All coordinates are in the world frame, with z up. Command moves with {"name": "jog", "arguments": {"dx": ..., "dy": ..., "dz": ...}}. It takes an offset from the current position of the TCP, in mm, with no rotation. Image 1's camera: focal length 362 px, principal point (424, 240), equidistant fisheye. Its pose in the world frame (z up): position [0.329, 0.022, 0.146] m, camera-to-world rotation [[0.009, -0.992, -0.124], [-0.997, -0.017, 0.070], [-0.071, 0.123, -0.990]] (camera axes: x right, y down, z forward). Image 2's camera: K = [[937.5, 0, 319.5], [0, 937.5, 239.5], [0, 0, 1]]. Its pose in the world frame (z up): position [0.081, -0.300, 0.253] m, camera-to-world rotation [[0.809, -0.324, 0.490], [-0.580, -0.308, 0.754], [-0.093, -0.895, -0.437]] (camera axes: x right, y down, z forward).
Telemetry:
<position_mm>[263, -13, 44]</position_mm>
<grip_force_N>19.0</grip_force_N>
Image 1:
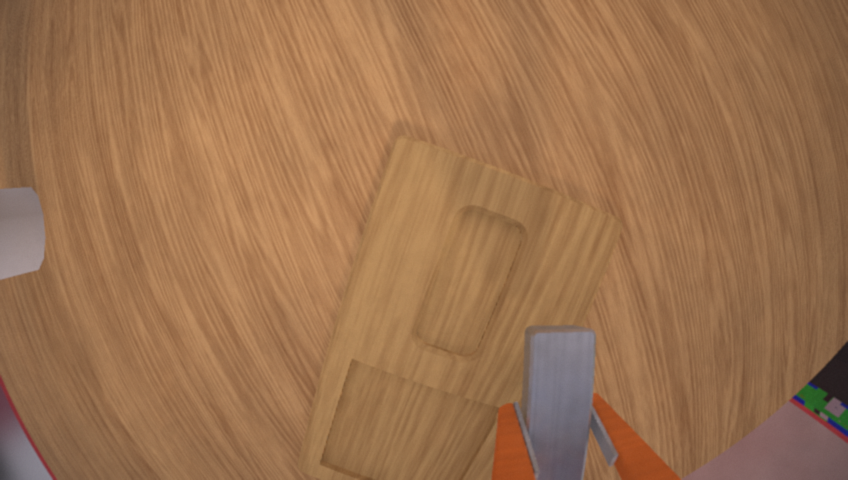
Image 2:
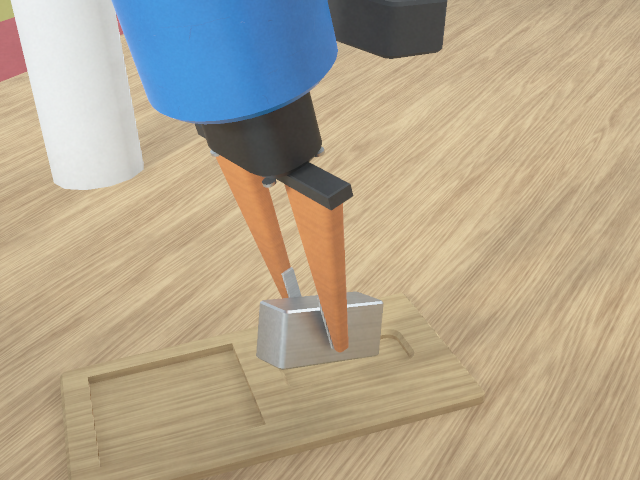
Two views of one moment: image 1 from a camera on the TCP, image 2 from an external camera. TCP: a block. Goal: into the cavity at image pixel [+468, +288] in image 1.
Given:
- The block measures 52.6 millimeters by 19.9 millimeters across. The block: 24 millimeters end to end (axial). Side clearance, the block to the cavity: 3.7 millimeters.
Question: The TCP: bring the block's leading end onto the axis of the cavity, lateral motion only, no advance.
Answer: {"name": "jog", "arguments": {"dx": 33, "dy": 29, "dz": 0}}

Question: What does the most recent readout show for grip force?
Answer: 19.0 N
